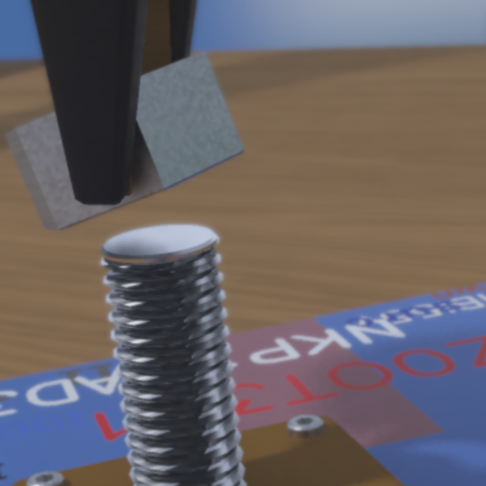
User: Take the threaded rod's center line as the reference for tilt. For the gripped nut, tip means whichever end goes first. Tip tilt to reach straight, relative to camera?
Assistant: 8.9° away from the camera.
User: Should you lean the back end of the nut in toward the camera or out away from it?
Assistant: toward
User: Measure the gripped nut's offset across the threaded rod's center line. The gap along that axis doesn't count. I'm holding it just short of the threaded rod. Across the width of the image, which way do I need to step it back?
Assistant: To the right.
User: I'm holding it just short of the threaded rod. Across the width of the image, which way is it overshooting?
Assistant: To the left.
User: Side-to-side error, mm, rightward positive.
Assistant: -1.3 mm
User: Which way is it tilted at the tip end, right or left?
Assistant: right
